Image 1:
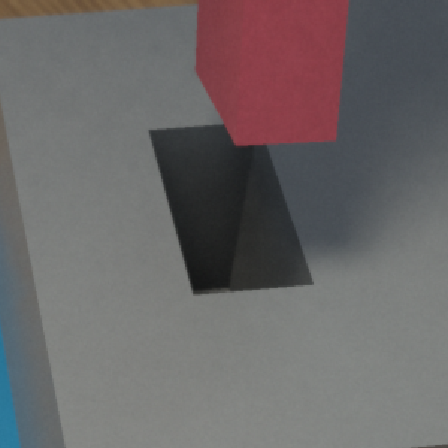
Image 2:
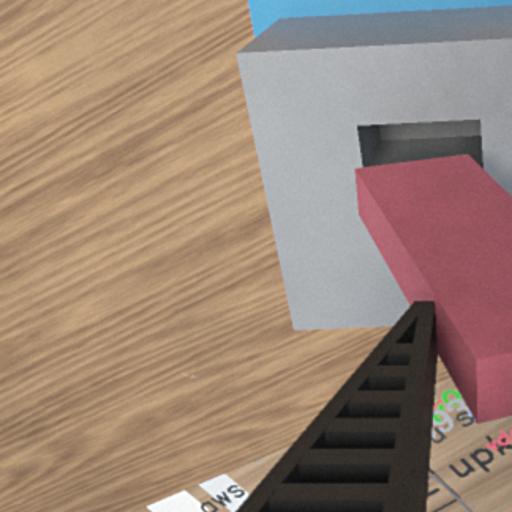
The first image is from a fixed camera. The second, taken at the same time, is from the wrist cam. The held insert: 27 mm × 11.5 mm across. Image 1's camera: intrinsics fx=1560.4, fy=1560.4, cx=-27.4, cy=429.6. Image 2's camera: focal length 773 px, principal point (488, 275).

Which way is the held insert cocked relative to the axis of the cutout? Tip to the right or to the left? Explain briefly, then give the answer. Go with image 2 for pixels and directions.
Tip at (413, 184)
50 mm back along its center line: (489, 280)
If it were straight, that would be at (389, 291)
The difference has a component of 95.6 px to the right
At about 5.57 px/mm, that's 95.6 / 5.57 = 17.2 mm
Its back end leans asin(17.2 / 50) = 20° that way, so its tip points to the left
Answer: left
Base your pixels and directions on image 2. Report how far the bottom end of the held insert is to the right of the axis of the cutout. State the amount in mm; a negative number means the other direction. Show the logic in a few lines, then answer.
Tip at (413, 184), cutout at (421, 151)
Gap along the axis ≈ 17.0 mm
Pushed straight in, it lands at (419, 158)
Its miss has a component of 0.4 px to the left
Scale that way ≈ 3.98 px/mm
Offset = 0.4 / 3.98 = 0.1 mm
Answer: -0.1
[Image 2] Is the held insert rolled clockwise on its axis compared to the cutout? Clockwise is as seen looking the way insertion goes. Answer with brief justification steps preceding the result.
Across its tip, its midline runs from (356, 192) to (467, 176)
Matched to the cutout, that would run from (357, 195) to (467, 174)
So it's rolled about 3° clockwise
Answer: yes
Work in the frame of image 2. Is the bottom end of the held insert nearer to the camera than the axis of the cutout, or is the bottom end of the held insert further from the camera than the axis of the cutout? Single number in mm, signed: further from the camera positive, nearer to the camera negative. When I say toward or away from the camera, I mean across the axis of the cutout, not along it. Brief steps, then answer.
Image 2: tip at (413, 184), cutout at (421, 151)
Image 1: tip at (261, 103), cutout at (227, 204)
Let g be the gap along the axis, d the offset away from image 2's camera, and s the offset to the right in image 2
s ≈ -0.1 mm
In image 2 it looks 7.8 mm out along the axis: 0.35 g + 0.94 d = 7.8
In image 1 it looks 12.4 mm out along the axis: 0.73 g + 0.01 d + 0.68 s = 12.4
Solving: g = 17.1 mm, d = 1.9 mm
Answer: +1.9
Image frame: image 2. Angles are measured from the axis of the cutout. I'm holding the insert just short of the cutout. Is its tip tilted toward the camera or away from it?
Away from the camera.
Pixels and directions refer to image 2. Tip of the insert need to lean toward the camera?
Yes
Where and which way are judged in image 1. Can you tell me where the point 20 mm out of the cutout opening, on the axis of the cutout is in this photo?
(247, 81)
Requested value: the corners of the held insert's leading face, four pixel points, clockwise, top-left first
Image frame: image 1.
(195, 70), (283, 66), (336, 140), (235, 145)
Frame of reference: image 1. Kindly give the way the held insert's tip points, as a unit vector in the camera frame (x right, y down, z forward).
[0.03, 0.86, 0.51]
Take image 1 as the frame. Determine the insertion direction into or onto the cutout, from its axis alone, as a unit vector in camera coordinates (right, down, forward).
[0.01, 0.62, 0.79]
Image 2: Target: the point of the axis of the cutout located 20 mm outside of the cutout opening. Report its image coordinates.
(414, 181)
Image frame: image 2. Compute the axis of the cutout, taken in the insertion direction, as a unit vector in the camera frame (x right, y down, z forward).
[0.00, -0.48, 0.87]
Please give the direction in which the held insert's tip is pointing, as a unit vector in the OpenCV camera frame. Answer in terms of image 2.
[-0.35, -0.45, 0.82]
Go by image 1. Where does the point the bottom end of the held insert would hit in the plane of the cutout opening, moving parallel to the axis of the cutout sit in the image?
(243, 206)
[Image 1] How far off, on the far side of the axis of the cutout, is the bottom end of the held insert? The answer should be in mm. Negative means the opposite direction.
0.0
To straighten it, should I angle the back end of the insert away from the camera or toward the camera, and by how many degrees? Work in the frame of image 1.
Toward the camera, 20 degrees
